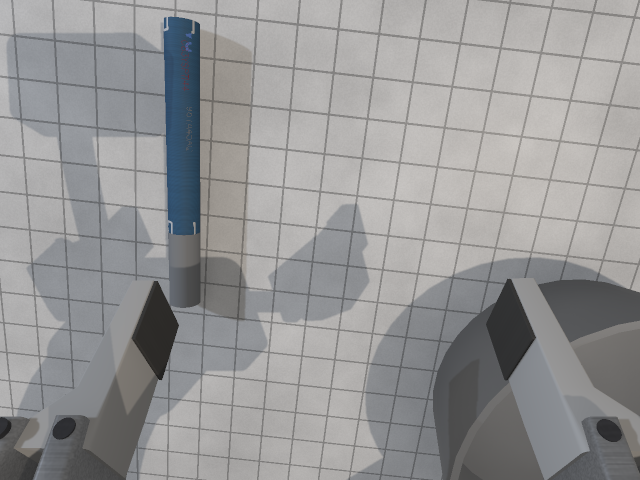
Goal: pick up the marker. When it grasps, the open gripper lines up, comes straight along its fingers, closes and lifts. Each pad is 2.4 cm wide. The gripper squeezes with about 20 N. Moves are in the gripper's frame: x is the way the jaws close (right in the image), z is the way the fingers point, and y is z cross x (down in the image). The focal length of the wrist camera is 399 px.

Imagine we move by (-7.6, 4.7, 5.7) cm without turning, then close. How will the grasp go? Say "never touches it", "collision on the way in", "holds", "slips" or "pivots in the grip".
slips

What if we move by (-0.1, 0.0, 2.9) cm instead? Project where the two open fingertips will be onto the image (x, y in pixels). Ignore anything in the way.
(187, 239) and (467, 237)

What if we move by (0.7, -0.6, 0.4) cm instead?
(189, 281) and (519, 279)

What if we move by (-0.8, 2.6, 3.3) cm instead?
(189, 277) and (434, 275)

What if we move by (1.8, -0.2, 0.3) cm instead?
(226, 293) and (552, 291)

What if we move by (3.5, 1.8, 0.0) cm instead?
(282, 333) and (583, 333)

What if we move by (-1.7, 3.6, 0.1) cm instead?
(153, 357) and (423, 357)

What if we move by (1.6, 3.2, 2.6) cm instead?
(244, 298) and (492, 297)

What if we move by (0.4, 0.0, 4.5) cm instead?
(211, 212) and (472, 209)
